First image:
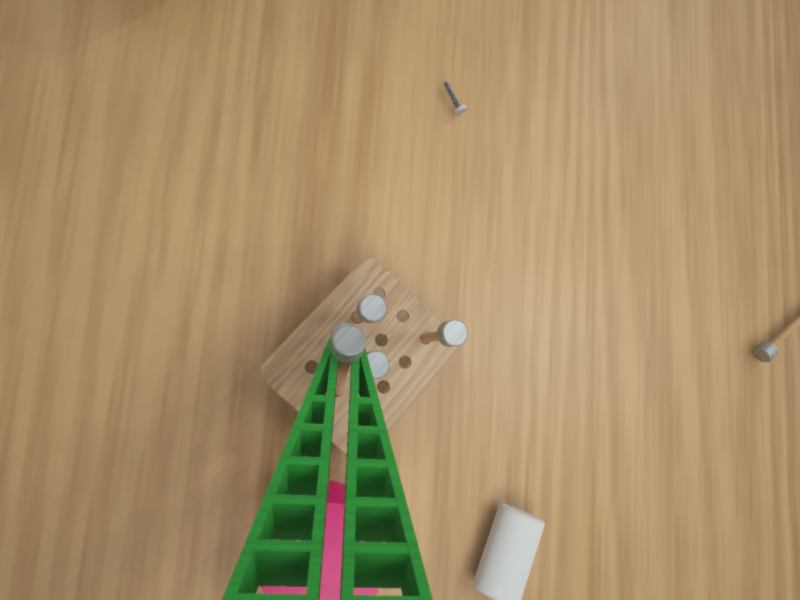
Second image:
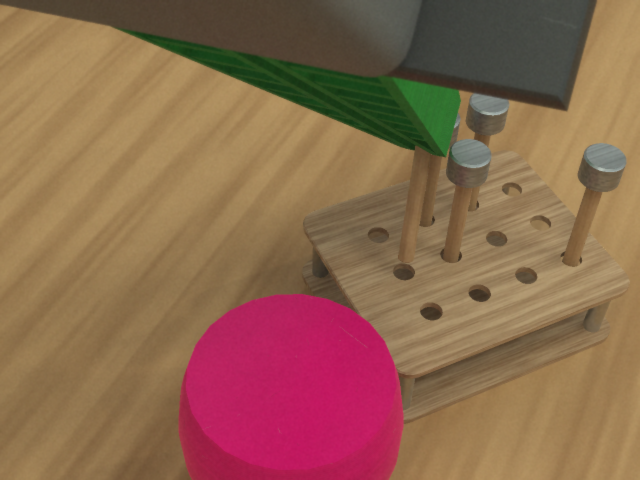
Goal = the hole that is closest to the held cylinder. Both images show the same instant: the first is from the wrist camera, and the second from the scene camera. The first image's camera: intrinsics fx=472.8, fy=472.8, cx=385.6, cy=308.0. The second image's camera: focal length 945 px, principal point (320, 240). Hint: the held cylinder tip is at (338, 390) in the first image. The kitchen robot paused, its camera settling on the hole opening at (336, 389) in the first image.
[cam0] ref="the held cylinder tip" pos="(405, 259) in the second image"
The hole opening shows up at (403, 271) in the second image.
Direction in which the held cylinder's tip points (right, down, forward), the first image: [-0.15, 0.42, 0.89]
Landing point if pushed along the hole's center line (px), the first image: (336, 389)
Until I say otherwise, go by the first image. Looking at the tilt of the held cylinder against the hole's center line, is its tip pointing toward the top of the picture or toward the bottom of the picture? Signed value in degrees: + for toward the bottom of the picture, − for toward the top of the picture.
18.5
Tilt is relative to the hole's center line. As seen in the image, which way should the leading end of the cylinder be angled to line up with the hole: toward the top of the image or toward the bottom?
top
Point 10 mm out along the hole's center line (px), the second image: (407, 247)
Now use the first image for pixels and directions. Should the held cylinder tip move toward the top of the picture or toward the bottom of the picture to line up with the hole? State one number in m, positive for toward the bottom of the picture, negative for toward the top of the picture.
0.0001
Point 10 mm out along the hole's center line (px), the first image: (339, 391)
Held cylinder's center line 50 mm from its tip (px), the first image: (346, 350)
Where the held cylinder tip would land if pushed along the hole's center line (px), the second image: (404, 271)
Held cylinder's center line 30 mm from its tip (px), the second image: (422, 158)
